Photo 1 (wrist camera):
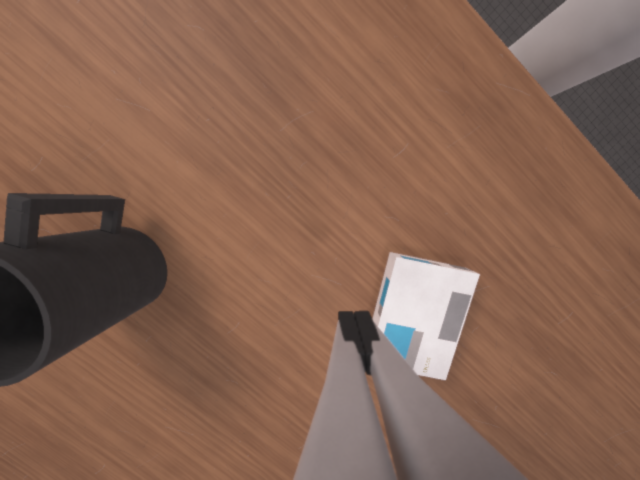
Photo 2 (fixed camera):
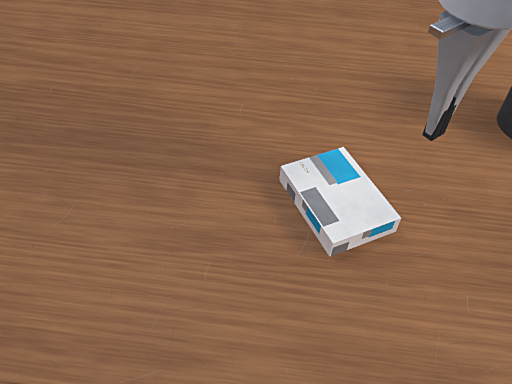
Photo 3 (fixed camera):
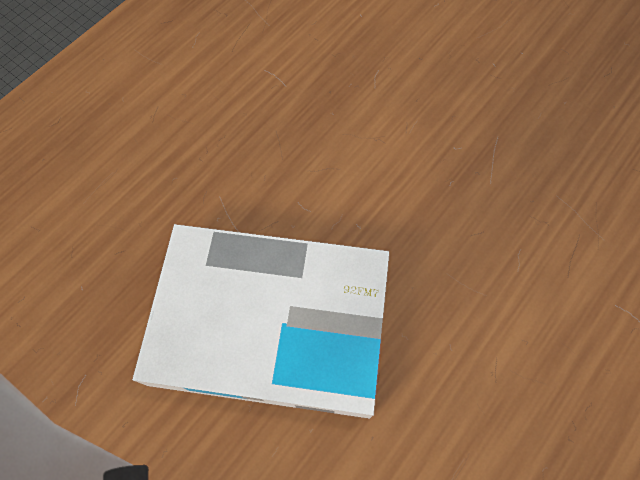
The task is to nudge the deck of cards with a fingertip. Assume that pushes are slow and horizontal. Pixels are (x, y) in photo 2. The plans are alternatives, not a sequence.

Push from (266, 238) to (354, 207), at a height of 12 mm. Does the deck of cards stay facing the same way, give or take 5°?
No.

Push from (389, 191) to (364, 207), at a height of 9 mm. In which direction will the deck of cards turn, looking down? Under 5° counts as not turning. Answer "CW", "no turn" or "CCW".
CW

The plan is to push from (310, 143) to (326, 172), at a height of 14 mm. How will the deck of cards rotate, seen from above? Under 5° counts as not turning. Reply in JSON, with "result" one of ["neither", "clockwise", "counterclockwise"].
{"result": "neither"}

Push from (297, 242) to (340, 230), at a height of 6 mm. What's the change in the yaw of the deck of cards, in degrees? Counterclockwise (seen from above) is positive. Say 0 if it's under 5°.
24

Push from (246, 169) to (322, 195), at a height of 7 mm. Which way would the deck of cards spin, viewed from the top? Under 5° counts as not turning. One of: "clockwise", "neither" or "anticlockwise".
clockwise

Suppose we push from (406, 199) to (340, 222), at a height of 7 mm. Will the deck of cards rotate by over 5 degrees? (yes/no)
yes

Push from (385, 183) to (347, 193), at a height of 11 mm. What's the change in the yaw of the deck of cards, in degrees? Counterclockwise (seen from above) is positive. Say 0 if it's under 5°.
0

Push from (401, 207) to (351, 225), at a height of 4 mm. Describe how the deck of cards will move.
It slides, and turns clockwise by about 35° (seen from above).

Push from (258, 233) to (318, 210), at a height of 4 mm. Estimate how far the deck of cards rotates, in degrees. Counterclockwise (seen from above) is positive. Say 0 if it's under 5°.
0

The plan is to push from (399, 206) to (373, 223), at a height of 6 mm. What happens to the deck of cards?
It slides, and turns clockwise by about 25° (seen from above).

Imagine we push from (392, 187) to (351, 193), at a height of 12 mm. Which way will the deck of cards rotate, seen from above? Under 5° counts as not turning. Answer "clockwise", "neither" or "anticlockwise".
neither

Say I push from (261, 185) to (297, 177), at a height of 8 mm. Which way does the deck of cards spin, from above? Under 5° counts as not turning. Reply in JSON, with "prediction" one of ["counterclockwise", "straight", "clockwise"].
{"prediction": "clockwise"}
